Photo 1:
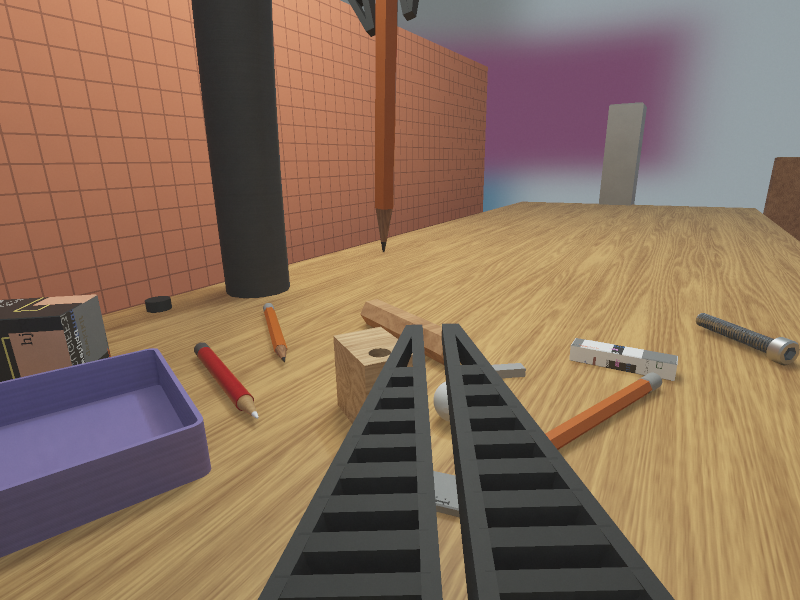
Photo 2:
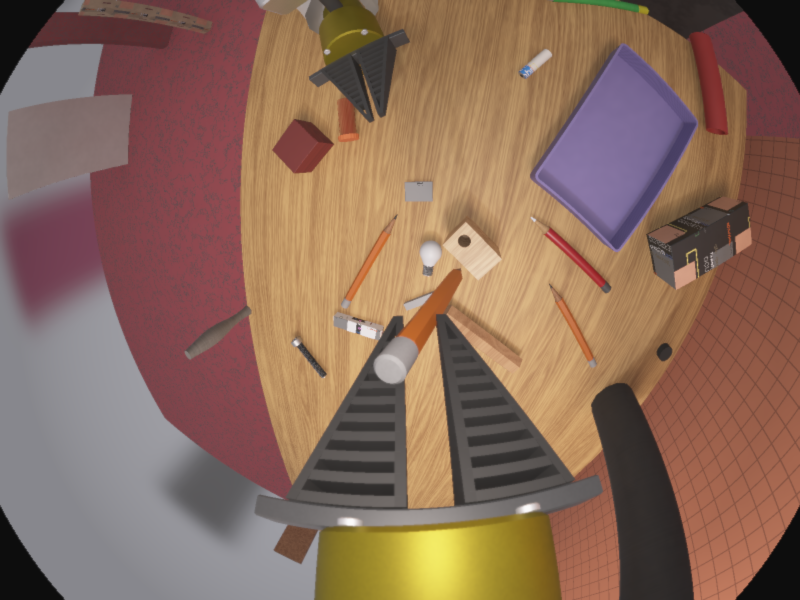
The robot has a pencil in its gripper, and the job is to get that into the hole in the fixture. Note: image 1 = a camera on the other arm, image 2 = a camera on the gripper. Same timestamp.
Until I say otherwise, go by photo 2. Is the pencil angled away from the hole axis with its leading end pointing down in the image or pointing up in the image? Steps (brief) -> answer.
Leading end at [460, 268]
50 mm back along its center line: [448, 286]
If it were straight, that would be at [455, 296]
The difference has a component of 8.4 px up in the image
At about 1.59 px/mm, that's 8.4 / 1.59 = 5.3 mm
Its back end leans asin(5.3 / 50) = 6° that way, so its leading end points down in the image
Answer: Down
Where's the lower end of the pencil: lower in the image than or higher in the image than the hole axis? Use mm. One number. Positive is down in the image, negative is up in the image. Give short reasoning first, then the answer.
Leading end at [460, 268], hole at [464, 241]
Gap along the axis ≈ 52.7 mm
Pushed straight in, it lands at [463, 250]
Its miss has a component of 9.4 px down in the image
Scale that way ≈ 1.06 px/mm
Offset = 9.4 / 1.06 = 8.9 mm
Answer: 8.9
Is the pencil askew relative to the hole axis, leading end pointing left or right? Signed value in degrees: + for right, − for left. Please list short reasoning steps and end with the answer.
Leading end at [460, 268]
50 mm back along its center line: [448, 286]
If it were straight, that would be at [455, 296]
The difference has a component of 7.9 px left
At about 1.73 px/mm, that's 7.9 / 1.73 = 4.6 mm
Its back end leans asin(4.6 / 50) = 5° that way, so its leading end points right
Answer: 5
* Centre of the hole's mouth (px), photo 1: [379, 352]
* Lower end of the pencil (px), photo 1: [383, 252]
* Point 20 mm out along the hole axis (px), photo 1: [378, 317]
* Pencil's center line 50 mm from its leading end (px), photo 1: [384, 151]
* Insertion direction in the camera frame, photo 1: [0.02, 0.96, 0.29]
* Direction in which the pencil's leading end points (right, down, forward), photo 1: [-0.03, 0.91, 0.41]
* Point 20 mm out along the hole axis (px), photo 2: [463, 246]
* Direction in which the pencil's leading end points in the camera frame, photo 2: [0.34, -0.31, 0.89]
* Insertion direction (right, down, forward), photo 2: [0.26, -0.42, 0.87]
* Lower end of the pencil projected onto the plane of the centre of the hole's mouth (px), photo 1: [386, 346]
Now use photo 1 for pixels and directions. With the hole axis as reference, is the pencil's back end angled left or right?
Right
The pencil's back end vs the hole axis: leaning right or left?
Right
